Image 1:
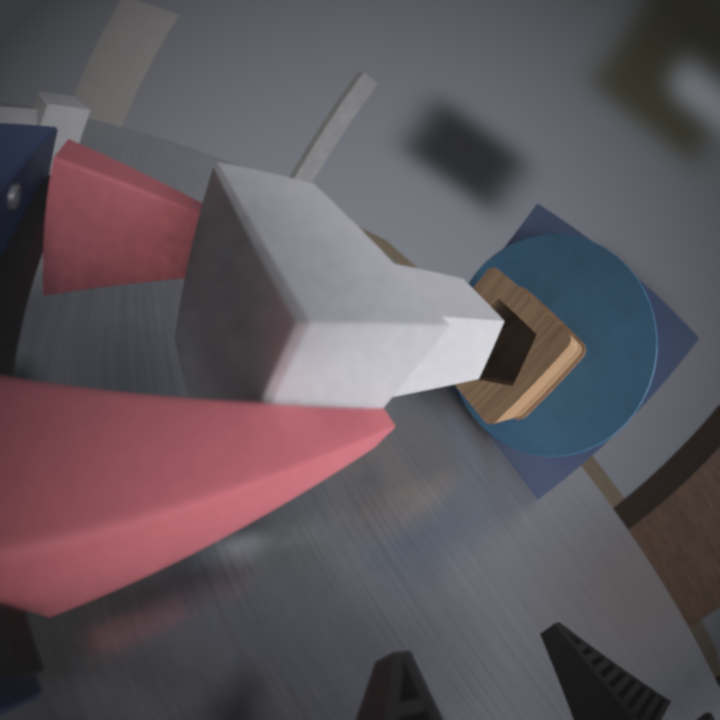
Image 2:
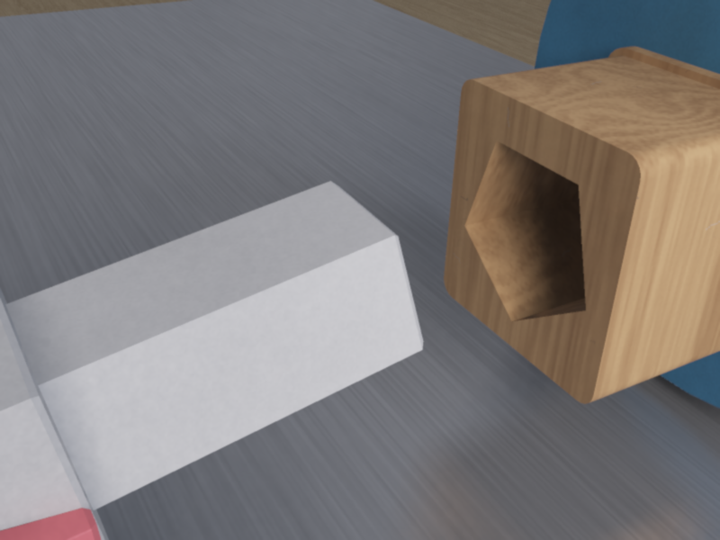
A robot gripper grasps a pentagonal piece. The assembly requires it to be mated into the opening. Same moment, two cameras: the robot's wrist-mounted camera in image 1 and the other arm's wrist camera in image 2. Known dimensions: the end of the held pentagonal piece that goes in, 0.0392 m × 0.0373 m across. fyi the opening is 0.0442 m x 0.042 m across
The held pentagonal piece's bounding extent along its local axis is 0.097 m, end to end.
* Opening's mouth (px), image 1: (493, 344)
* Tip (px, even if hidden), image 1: (459, 330)
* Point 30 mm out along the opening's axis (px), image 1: (468, 336)
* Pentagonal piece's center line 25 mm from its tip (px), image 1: (420, 330)
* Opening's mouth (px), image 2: (524, 237)
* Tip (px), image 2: (372, 272)
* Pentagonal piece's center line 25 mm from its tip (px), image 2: (264, 319)
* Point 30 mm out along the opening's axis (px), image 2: (414, 266)
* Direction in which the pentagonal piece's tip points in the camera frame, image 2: [0.85, -0.37, 0.36]
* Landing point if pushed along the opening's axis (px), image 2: (524, 231)
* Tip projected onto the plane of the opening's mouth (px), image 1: (495, 341)

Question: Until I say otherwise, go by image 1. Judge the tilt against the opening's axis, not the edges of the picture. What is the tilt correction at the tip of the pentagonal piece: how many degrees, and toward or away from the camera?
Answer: 3° away from the camera

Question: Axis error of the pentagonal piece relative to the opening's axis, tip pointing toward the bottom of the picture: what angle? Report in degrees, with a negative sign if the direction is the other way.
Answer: -9

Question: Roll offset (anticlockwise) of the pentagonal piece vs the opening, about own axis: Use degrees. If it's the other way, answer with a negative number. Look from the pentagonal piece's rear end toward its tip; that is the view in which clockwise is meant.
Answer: -3

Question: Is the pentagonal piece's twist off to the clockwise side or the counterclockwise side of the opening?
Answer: clockwise

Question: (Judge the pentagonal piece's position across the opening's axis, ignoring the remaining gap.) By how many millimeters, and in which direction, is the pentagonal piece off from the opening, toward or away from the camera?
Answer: 1 mm toward the camera

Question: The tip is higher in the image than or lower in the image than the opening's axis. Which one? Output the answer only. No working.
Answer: Higher

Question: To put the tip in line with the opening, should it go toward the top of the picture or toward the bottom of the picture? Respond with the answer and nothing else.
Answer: Down
